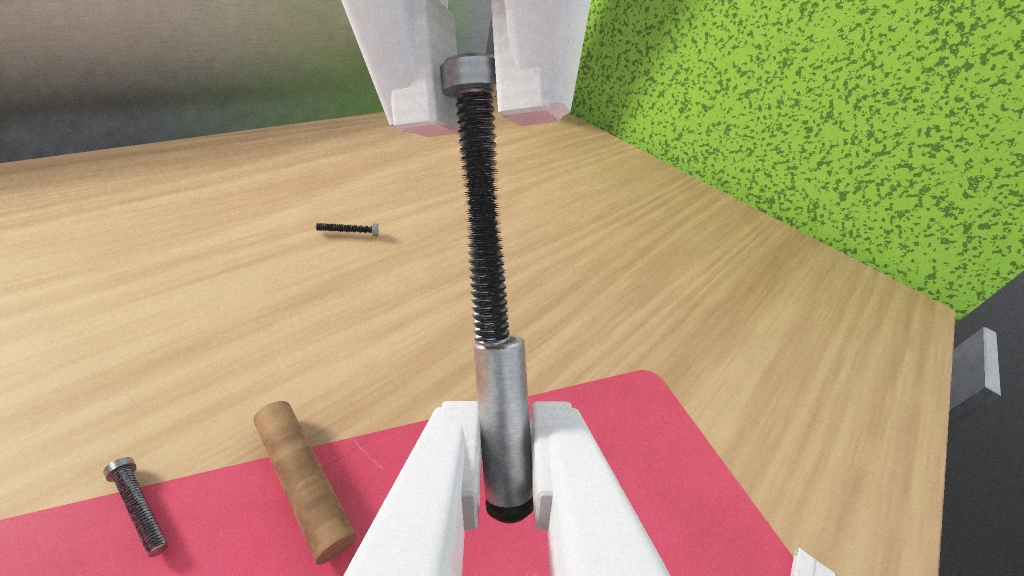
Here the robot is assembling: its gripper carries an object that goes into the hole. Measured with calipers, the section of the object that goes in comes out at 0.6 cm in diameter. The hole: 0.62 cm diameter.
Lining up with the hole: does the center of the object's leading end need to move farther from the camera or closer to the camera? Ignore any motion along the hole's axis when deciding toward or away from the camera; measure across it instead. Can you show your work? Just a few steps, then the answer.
Leading end at (492, 340), hole at (498, 340)
Gap along the axis ≈ 0.8 mm
Pushed straight in, it lands at (492, 345)
Its miss has a component of 4.2 px closer to the camera
Scale that way ≈ 1.46 px/mm
Offset = 4.2 / 1.46 = 2.9 mm
Answer: Farther

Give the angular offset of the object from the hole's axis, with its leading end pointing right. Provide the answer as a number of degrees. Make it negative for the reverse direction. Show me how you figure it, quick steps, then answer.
Leading end at (492, 340)
30 mm back along its center line: (478, 149)
If it were straight, that would be at (478, 152)
The difference has a component of 0.1 px left
At about 6.55 px/mm, that's 0.1 / 6.55 = 0.0 mm
Its tail end leans asin(0.0 / 30) = 0° that way
Answer: 0

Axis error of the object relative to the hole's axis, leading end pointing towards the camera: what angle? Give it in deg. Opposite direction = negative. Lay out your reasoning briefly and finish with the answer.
If it were straight, the object would be seen about 76° from end-on
It's seen about 72° from end-on
Its tail end leans 76 - 72 = 4° closer to the camera, so its leading end points farther from the camera
Answer: -4
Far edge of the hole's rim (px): (498, 336)
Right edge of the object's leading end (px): (509, 339)
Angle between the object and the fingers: 0 degrees
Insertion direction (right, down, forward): [0.07, 0.99, 0.12]
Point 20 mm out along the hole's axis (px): (490, 222)
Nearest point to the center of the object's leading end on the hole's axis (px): (498, 335)
